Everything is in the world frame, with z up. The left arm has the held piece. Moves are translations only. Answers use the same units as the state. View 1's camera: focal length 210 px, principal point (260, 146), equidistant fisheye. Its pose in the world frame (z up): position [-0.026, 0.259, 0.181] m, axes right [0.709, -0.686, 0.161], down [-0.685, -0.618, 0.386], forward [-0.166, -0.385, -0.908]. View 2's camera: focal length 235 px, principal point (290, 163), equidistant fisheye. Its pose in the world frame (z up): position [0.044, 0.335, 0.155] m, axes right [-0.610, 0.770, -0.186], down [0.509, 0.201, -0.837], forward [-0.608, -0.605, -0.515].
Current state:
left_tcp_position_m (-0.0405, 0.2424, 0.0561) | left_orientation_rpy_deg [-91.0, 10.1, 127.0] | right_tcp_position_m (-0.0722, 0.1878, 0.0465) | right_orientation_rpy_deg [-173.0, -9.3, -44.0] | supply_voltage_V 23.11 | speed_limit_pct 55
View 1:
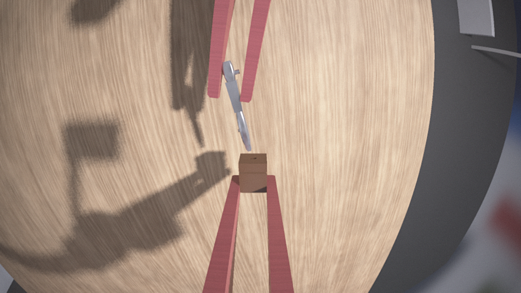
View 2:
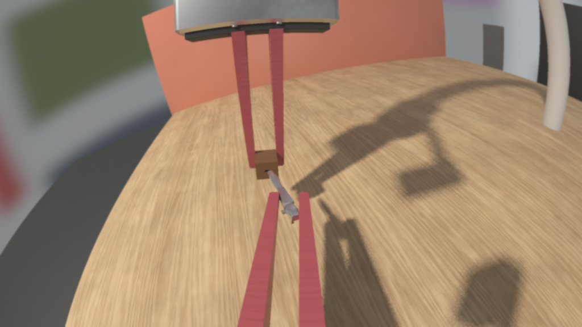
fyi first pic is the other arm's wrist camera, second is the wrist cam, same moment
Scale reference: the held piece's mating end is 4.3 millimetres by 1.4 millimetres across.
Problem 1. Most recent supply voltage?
23.11 V
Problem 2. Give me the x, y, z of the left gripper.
(-0.0405, 0.2424, 0.0561)
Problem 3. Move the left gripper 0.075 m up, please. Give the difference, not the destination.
(0.0000, 0.0000, 0.0750)
